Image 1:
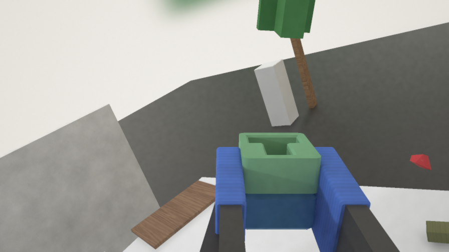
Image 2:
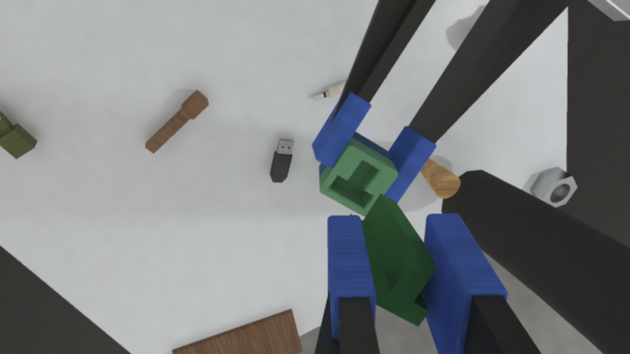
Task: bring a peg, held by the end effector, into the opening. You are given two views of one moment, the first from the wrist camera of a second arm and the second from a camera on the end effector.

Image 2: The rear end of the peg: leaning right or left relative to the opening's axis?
right
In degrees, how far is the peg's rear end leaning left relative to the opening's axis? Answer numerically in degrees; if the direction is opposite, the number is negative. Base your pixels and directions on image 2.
-4.1
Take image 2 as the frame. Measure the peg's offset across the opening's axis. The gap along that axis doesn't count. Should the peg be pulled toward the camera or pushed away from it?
pushed
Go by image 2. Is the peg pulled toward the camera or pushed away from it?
pulled
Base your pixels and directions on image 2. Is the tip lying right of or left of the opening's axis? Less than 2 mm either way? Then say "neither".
right
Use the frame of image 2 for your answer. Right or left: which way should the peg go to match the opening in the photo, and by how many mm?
Left, 3 mm
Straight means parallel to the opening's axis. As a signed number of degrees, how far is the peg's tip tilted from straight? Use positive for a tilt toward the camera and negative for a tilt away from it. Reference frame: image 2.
-8.0°
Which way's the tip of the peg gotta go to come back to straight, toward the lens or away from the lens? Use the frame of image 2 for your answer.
Toward
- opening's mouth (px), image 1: (276, 144)
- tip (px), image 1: (286, 33)
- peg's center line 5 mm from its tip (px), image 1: (288, 13)
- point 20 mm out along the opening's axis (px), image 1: (280, 78)
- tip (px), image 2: (375, 217)
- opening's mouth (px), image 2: (358, 182)
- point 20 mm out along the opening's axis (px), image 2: (364, 208)
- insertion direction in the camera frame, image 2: [0.00, -0.41, 0.91]
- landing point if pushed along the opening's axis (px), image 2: (364, 174)
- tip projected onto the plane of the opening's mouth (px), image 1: (279, 148)
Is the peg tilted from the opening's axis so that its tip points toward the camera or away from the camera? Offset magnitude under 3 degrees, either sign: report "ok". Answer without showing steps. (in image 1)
away
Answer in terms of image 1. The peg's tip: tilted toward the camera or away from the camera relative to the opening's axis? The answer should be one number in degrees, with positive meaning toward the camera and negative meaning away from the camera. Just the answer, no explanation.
-7.8
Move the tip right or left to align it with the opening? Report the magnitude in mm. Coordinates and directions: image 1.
left, 1 mm
